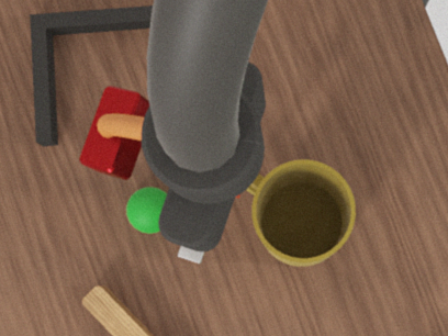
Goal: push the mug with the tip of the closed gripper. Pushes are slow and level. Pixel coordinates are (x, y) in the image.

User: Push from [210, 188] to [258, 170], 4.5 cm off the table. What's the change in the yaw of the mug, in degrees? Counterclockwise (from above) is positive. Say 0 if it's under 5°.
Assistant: -26

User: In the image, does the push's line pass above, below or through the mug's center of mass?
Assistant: Above it

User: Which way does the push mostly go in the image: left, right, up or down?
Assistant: right
